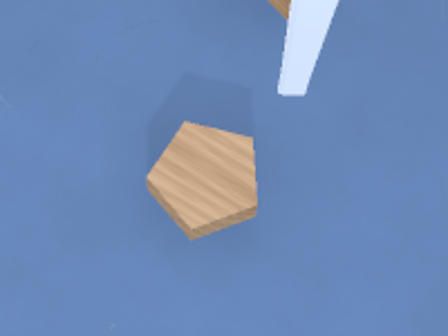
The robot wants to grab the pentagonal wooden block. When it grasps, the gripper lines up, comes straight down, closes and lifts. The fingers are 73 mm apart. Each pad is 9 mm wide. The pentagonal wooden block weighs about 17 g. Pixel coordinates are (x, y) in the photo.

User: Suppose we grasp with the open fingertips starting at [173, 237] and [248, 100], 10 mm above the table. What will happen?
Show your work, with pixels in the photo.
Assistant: Way in: clear.
The fingers overlap it by 7 mm from their tips.
Width at the pads: 46 mm
Once gripped, the pads press on it about 20° from head-on.
Weight: about 17 g
Center of mass: [206, 180], 1 mm horizontally from the middle of where it's gripped
The pads can hold that.
Answer: It's held firmly, and lifts cleanly.
